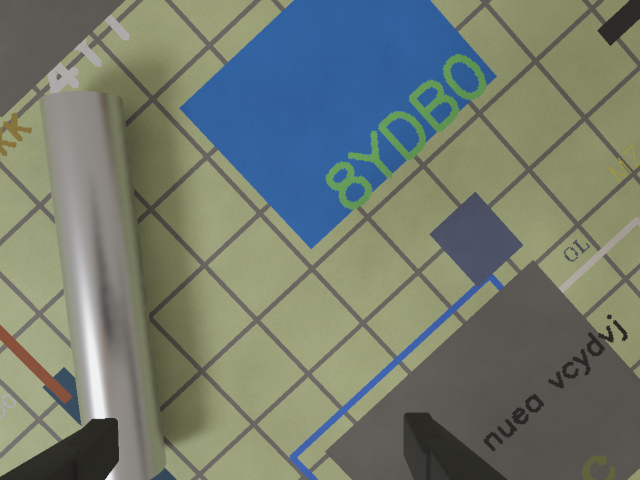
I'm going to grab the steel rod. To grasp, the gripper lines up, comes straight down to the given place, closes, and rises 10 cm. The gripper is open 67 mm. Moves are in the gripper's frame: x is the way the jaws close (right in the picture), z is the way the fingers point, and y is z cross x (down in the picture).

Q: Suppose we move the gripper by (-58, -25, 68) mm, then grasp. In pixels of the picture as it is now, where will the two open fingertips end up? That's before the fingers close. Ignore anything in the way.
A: (23, 291) and (209, 289)

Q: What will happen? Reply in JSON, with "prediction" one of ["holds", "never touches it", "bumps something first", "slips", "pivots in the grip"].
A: {"prediction": "holds"}

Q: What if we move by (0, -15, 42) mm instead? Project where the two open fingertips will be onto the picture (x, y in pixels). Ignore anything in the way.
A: (165, 332) and (377, 330)

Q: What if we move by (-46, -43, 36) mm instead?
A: (3, 248) and (228, 246)

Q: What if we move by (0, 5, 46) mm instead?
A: (170, 390) and (375, 386)
